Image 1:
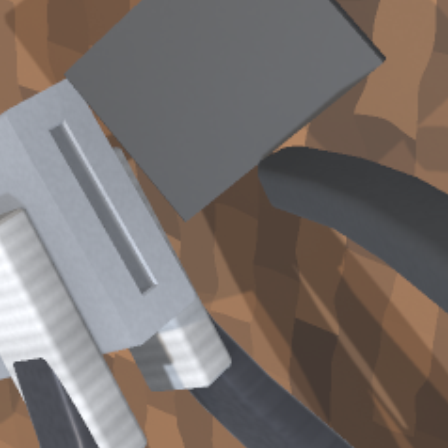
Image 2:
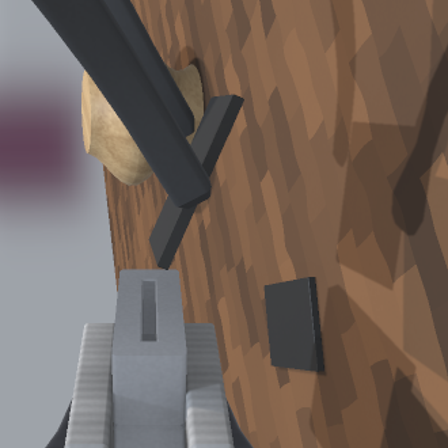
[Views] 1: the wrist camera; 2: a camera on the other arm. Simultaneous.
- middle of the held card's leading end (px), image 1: [126, 146]
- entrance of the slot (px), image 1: [103, 207]
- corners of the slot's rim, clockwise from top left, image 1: [50, 130], [63, 122], [155, 283], [143, 293]
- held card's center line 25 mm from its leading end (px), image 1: [271, 19]
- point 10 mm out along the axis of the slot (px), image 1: [148, 187]
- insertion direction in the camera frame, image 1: [-0.58, 0.35, 0.74]
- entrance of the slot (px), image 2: [149, 307]
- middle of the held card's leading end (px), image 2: [157, 254]
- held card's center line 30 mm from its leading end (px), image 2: [222, 107]
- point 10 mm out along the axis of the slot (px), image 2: [149, 258]
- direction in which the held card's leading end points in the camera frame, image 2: [-0.40, 0.90, 0.16]
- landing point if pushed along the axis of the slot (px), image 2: [157, 293]
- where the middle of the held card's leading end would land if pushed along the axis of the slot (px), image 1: [89, 164]

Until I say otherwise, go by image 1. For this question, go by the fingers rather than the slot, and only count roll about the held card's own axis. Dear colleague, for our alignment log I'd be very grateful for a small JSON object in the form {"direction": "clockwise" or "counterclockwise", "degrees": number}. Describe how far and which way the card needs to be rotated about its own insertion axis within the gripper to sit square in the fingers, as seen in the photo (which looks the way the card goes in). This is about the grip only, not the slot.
{"direction": "counterclockwise", "degrees": 6}

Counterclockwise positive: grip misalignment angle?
-6°

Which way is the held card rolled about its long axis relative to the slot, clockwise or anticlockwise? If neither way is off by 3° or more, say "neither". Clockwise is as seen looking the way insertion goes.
neither

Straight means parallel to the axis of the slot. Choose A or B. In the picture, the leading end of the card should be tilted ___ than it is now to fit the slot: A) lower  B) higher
B

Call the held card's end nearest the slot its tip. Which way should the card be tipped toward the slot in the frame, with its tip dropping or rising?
rising

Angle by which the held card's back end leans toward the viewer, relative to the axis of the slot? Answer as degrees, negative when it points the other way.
-23

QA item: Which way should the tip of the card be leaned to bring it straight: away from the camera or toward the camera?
The tip should be leaned 23° away from the camera.

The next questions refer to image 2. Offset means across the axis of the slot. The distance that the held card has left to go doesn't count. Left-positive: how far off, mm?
-1.5 mm
